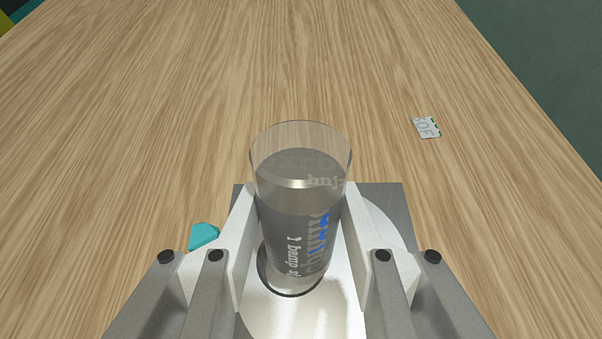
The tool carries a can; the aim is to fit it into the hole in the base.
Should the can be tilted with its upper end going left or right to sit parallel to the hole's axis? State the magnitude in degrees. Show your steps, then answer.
Lower end at x=299, y=253
50 mm back along its center line: x=299, y=205
If it were straight, that would be at x=295, y=223
The difference has a component of 4.5 px right
At about 2.1 px/mm, that's 4.5 / 2.1 = 2.1 mm
Its upper end leans asin(2.1 / 50) = 2° that way, so its lower end points left
Answer: 2° left
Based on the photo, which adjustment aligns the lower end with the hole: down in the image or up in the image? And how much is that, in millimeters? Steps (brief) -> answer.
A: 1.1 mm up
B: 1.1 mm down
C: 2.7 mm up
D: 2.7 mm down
Lower end at x=299, y=253, hole at x=291, y=258
Gap along the axis ≈ 5.7 mm
Pushed straight in, it lands at x=299, y=256
Its miss has a component of 1.7 px up in the image
Scale that way ≈ 1.59 px/mm
Offset = 1.7 / 1.59 = 1.1 mm
Answer: B
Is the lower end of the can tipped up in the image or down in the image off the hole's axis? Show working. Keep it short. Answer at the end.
Lower end at x=299, y=253
50 mm back along its center line: x=299, y=205
If it were straight, that would be at x=295, y=223
The difference has a component of 19.4 px up in the image
At about 1.95 px/mm, that's 19.4 / 1.95 = 9.9 mm
Its upper end leans asin(9.9 / 50) = 11° that way, so its lower end points down in the image
Answer: down
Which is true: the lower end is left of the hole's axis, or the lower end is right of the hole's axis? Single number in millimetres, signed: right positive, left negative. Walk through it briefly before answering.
Lower end at x=299, y=253, hole at x=291, y=258
Gap along the axis ≈ 5.7 mm
Pushed straight in, it lands at x=299, y=256
Its miss has a component of 8.4 px right
Scale that way ≈ 1.54 px/mm
Offset = 8.4 / 1.54 = 5.5 mm
Answer: 5.5
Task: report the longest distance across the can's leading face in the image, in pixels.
57
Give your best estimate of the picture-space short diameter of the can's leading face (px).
54
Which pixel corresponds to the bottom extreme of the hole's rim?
x=290, y=293
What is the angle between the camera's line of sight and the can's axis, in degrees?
27
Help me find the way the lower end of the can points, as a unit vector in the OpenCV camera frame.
[-0.01, 0.71, 0.70]
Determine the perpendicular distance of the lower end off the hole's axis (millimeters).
5.5
